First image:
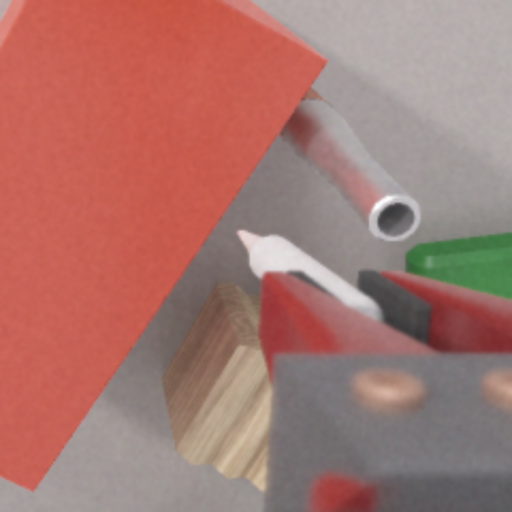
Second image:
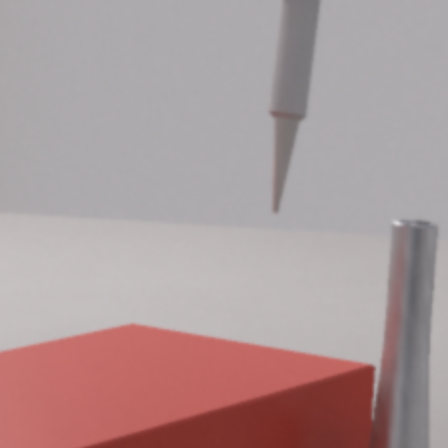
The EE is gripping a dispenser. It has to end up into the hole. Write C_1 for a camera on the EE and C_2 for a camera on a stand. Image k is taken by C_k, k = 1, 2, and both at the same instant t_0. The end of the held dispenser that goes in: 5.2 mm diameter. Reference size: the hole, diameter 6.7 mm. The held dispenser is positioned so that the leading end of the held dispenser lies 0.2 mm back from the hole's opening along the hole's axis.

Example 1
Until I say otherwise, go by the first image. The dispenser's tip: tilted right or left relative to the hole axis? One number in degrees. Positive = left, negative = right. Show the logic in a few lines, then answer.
Tip at (240, 232)
20 mm back along its center line: (272, 258)
If it were straight, that would be at (263, 280)
The difference has a component of 7.0 px right
At about 6.17 px/mm, that's 7.0 / 6.17 = 1.1 mm
Its tail end leans asin(1.1 / 20) = 3° that way, so its tip points left
=> 3
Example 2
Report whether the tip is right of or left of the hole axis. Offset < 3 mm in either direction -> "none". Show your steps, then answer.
Tip at (240, 232), hole at (395, 219)
Gap along the axis ≈ 0.2 mm
Pushed straight in, it lands at (240, 232)
Its miss has a component of 152.7 px left
Scale that way ≈ 5.52 px/mm
Offset = 152.7 / 5.52 = 27.7 mm
=> left
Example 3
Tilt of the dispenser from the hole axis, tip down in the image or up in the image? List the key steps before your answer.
Tip at (240, 232)
20 mm back along its center line: (272, 258)
If it were straight, that would be at (263, 280)
The difference has a component of 20.8 px up in the image
At about 5.54 px/mm, that's 20.8 / 5.54 = 3.8 mm
Its tail end leans asin(3.8 / 20) = 11° that way, so its tip points down in the image
=> down
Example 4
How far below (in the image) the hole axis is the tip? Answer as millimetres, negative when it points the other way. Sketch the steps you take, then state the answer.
Tip at (240, 232), hole at (395, 219)
Gap along the axis ≈ 0.2 mm
Pushed straight in, it lands at (240, 232)
Its miss has a component of 16.2 px down in the image
Scale that way ≈ 5.07 px/mm
Offset = 16.2 / 5.07 = 3.2 mm
=> 3.2
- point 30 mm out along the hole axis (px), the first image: (464, 294)
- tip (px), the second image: (275, 212)
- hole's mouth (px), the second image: (415, 222)
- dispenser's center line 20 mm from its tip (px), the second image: (287, 111)
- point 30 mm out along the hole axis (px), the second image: (426, 69)
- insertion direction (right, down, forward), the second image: [-0.08, 0.97, 0.24]
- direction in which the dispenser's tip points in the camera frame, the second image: [-0.13, 0.99, 0.05]
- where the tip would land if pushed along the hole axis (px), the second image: (275, 213)
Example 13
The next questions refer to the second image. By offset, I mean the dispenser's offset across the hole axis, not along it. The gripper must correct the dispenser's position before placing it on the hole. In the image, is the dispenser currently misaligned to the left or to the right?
To the left
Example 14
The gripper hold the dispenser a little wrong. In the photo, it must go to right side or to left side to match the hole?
Right side
